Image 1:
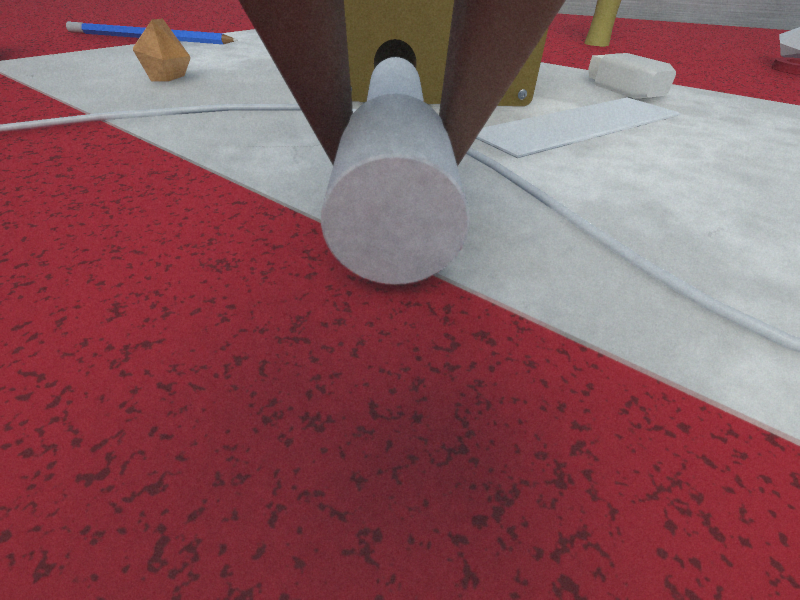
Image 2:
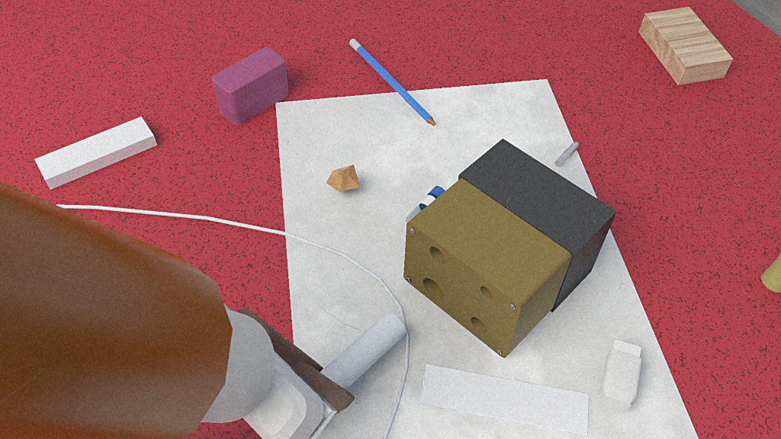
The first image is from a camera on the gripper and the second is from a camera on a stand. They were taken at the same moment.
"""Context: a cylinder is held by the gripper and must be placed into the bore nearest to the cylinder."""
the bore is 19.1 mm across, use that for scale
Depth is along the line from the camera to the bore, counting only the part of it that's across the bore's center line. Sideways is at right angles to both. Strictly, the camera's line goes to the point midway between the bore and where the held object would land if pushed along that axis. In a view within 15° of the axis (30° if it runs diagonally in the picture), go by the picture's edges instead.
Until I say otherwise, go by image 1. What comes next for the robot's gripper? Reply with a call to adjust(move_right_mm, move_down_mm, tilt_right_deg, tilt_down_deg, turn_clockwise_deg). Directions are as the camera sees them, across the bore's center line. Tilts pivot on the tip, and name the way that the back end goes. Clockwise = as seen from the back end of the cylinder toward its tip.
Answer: adjust(0.0, 0.1, 0, 0, 0)
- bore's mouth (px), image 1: (395, 64)
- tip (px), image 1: (395, 85)
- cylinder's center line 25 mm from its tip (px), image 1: (395, 105)
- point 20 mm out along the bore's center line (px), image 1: (395, 74)
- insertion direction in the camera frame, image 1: [-0.01, -0.65, 0.76]
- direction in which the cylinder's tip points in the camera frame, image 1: [-0.01, -0.65, 0.76]
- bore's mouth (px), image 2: (433, 289)
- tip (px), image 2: (395, 323)
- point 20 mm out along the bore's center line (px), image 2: (413, 307)
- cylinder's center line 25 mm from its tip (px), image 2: (368, 347)
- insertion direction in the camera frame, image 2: [0.69, -0.56, 0.46]
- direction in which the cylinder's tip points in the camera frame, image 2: [0.69, -0.56, 0.46]
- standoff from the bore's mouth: 37.3 mm
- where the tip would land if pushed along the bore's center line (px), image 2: (433, 289)
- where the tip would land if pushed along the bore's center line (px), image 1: (395, 63)
